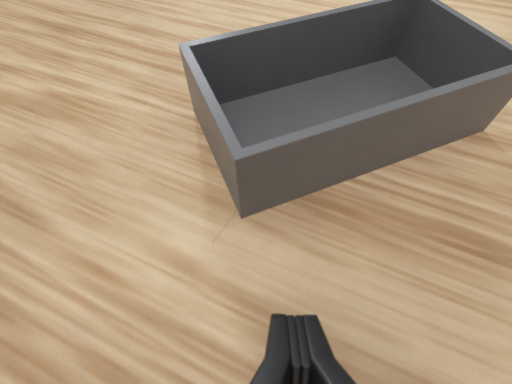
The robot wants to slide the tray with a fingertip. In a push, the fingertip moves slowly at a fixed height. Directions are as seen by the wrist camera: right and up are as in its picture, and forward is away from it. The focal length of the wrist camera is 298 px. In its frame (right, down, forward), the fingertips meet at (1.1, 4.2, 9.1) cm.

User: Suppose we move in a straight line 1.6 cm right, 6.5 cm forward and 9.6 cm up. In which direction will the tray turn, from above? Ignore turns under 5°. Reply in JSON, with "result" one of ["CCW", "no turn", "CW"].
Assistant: {"result": "CW"}
